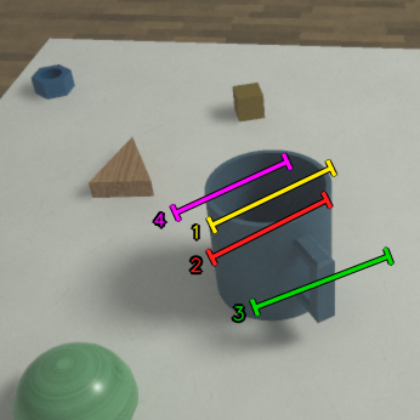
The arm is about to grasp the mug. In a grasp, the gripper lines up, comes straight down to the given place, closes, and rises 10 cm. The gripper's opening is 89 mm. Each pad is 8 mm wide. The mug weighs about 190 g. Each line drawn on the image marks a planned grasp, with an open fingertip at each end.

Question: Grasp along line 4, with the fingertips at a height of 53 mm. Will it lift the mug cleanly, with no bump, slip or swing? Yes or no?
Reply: No
